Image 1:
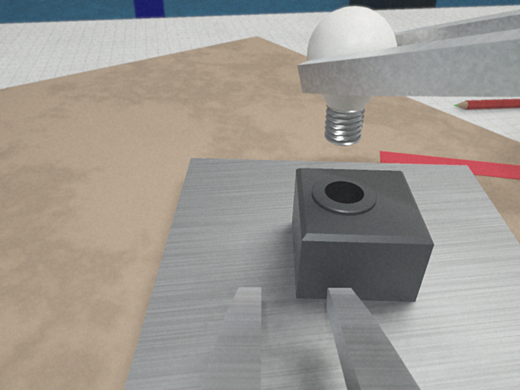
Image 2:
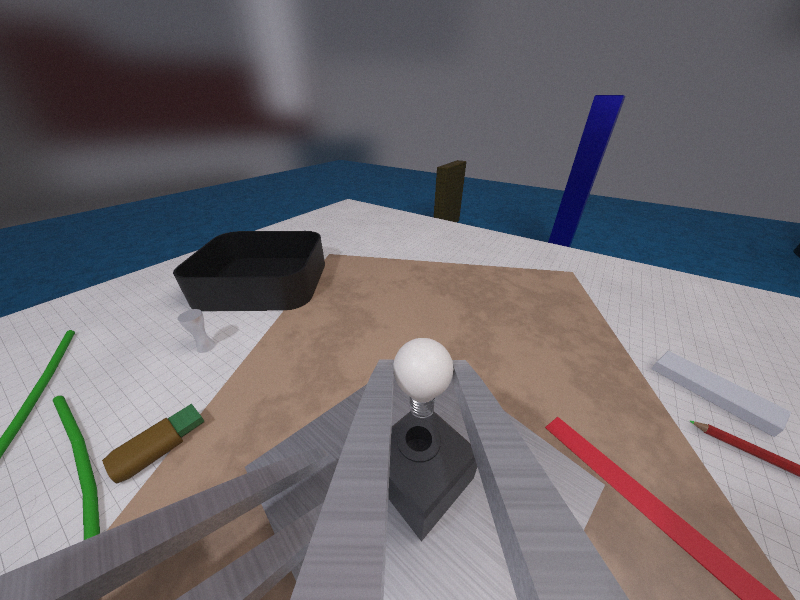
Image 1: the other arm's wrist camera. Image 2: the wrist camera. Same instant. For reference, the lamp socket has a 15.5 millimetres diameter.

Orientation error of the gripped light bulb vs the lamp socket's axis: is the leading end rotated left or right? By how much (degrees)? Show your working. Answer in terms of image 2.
Leading end at [421, 408]
30 mm back along its center line: [422, 369]
If it were straight, that would be at [424, 371]
The difference has a component of 1.7 px left
At about 2.03 px/mm, that's 1.7 / 2.03 = 0.8 mm
Its top leans asin(0.8 / 30) = 2° that way, so its leading end points right
Answer: 2° right

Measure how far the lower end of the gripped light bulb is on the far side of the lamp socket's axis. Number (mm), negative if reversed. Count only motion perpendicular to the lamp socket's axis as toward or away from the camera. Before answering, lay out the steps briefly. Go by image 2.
Image 2: leading end at [421, 408], lamp socket at [418, 438]
Image 1: leading end at [342, 137], lamp socket at [344, 192]
Let g be the gap along the axis, d the offset away from image 2's camera, and s the offset to the right in image 2
s ≈ 0.4 mm
In image 2 it looks 15.3 mm out along the axis: 0.5 g + 0.87 d = 15.3
In image 1 it looks 20.0 mm out along the axis: 0.83 g + 0.34 d + 0.45 s = 20.0
Solving: g = 21.8 mm, d = 5.1 mm
Answer: 5.1
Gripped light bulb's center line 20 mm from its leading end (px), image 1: [347, 86]
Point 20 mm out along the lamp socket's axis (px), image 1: [351, 147]
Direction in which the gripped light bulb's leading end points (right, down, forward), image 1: [0.02, 0.81, 0.58]
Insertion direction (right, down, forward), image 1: [-0.02, 0.81, 0.58]
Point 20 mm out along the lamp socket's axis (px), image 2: [420, 418]
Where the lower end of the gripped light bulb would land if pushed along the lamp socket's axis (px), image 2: [420, 430]
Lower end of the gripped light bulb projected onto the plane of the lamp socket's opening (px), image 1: [335, 185]
